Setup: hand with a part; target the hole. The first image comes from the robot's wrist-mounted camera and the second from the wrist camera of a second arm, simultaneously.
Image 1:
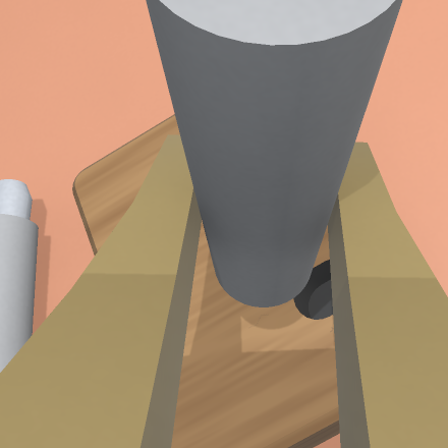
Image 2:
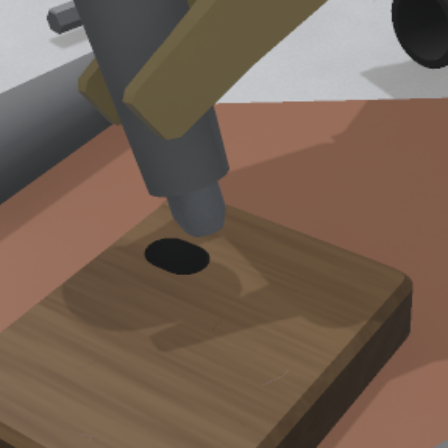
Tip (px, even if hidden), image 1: (262, 284)
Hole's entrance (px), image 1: (327, 288)
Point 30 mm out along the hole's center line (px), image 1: (251, 216)
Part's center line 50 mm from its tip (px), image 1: (271, 38)
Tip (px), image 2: (204, 228)
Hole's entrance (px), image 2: (177, 256)
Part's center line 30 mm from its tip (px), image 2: (140, 28)
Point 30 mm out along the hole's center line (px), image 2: (168, 77)
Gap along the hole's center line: 0.9 cm
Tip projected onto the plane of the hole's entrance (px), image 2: (205, 277)
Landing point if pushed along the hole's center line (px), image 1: (282, 300)
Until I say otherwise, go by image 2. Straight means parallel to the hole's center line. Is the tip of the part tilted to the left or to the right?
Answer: The tip is tilted to the right.
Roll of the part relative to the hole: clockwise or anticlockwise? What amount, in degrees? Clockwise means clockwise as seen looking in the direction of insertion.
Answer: Clockwise, 26°
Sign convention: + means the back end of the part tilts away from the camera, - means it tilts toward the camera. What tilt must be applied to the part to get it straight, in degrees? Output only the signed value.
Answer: -16
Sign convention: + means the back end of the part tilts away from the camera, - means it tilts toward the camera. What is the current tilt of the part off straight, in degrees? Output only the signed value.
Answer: +16
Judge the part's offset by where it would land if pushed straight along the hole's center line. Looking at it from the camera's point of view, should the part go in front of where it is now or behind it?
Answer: behind
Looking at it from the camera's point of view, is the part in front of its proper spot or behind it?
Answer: front
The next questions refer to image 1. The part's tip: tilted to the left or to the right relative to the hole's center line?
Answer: Left
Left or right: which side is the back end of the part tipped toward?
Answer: Right
